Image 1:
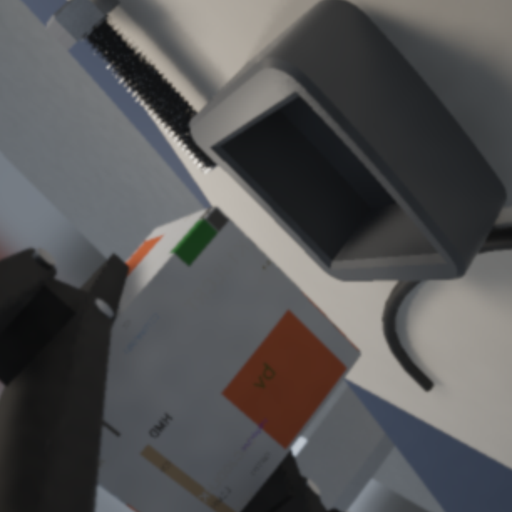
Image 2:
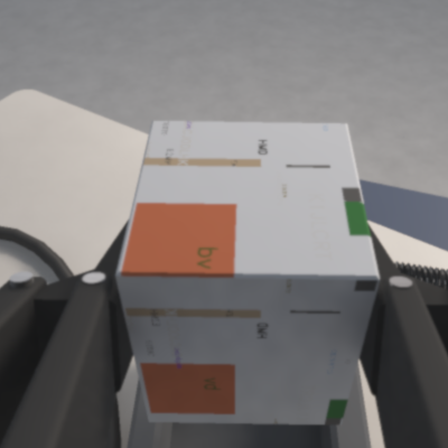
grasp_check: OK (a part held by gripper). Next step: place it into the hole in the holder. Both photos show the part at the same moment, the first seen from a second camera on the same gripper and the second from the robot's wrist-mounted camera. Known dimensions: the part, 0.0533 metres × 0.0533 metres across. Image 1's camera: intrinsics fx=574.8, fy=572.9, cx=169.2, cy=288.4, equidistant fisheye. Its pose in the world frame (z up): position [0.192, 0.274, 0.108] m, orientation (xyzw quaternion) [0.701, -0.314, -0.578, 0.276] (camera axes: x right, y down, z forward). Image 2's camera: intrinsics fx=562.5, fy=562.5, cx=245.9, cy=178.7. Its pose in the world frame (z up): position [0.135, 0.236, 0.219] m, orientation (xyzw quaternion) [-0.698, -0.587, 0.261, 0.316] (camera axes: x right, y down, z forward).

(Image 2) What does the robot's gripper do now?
It's lined up and straight, so guide it straight in.
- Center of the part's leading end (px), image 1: (250, 283)
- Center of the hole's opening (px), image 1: (317, 197)
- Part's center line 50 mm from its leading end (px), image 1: (134, 422)
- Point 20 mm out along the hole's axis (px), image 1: (278, 246)
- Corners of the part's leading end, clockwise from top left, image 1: (159, 228), (217, 206), (360, 350), (271, 335)
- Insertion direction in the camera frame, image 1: [0.64, -0.75, 0.18]
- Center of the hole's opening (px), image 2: (246, 393)
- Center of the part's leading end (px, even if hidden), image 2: (246, 340)
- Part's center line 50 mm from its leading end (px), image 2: (248, 230)
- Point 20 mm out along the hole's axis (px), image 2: (246, 363)
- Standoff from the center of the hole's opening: 33.9 mm
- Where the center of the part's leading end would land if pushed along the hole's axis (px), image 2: (245, 393)
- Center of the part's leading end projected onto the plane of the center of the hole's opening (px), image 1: (318, 198)
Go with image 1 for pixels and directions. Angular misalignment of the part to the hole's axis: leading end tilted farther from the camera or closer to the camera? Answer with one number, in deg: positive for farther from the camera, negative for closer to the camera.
0.0
